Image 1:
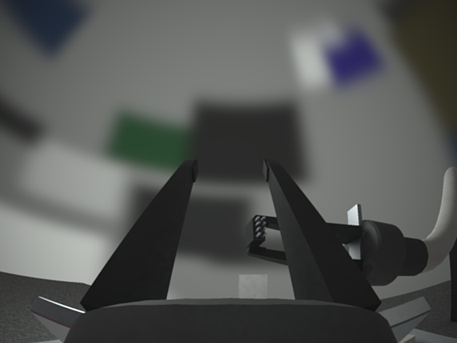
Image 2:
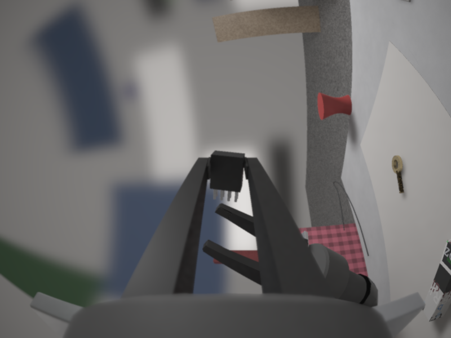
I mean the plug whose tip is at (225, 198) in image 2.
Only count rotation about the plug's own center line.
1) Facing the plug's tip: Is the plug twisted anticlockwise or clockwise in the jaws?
Anticlockwise
